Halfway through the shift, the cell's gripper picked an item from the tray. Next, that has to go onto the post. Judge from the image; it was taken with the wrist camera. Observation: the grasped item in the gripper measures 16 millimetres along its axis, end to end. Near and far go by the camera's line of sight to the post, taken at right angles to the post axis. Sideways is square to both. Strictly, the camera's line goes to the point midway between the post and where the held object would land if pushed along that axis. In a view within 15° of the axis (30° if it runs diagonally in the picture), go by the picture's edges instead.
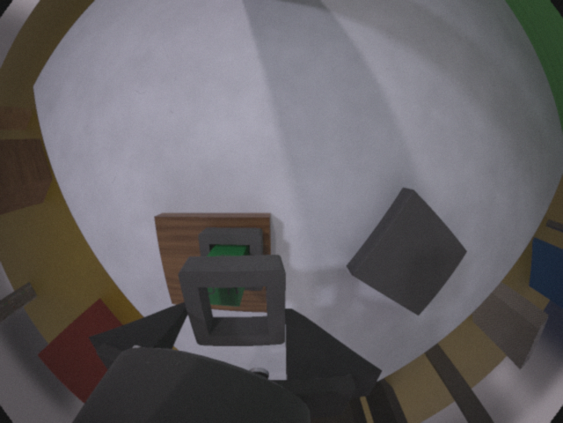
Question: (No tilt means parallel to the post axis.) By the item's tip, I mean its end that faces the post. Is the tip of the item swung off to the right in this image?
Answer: No.
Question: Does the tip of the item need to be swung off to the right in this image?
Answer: Yes.
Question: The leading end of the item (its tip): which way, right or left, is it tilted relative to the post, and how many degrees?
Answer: Left, 7°
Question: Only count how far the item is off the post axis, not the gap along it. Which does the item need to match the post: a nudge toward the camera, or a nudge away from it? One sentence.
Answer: It needs a nudge away from the camera.
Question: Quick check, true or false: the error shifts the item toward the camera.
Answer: True
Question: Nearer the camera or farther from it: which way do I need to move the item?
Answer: Farther from it.
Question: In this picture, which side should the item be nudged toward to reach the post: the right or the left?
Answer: It should be nudged toward the left.
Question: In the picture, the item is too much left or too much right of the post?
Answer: Too much right
